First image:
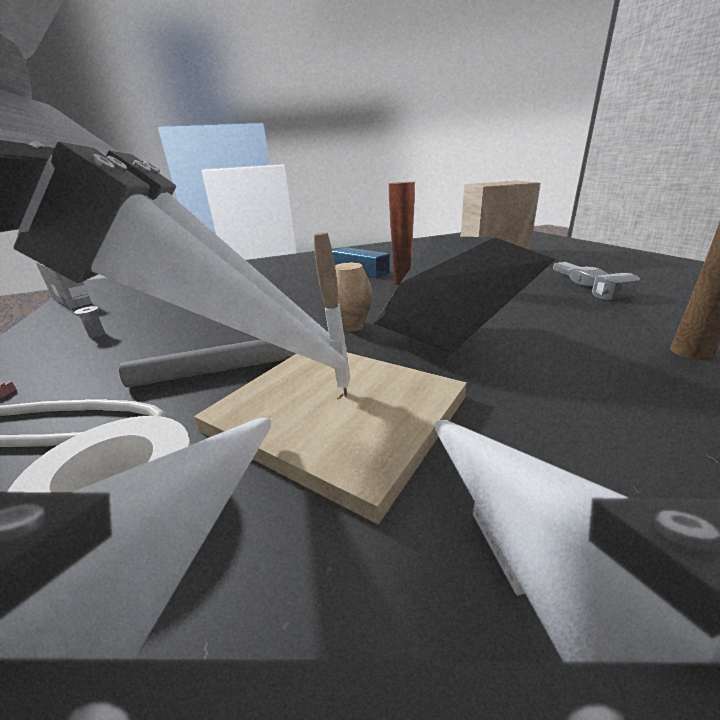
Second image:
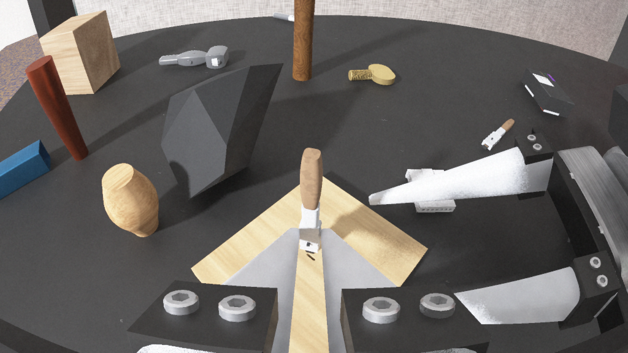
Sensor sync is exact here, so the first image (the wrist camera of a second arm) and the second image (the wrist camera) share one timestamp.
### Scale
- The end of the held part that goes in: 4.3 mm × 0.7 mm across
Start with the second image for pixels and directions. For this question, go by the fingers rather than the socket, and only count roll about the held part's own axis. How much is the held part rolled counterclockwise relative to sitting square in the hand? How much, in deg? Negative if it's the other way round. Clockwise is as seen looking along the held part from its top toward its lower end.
-14
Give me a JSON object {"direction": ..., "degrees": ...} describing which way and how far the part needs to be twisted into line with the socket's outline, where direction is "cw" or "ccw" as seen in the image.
{"direction": "cw", "degrees": 28}
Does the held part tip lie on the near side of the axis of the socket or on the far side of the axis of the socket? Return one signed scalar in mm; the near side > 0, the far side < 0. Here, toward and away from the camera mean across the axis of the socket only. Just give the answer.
-2
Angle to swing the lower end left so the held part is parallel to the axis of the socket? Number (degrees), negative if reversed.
1
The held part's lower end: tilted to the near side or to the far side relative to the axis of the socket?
far side
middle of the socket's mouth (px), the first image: (340, 396)
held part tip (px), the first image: (346, 394)
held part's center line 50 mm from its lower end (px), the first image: (328, 281)
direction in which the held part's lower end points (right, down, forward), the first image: [0.12, 0.89, 0.45]
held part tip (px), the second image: (309, 252)
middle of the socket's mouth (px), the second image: (311, 256)
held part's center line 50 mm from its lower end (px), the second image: (311, 188)
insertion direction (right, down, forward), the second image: [-0.05, 0.68, 0.73]
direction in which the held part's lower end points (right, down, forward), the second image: [-0.02, 0.64, 0.77]
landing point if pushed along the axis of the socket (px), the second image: (309, 252)
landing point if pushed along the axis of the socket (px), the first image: (346, 394)
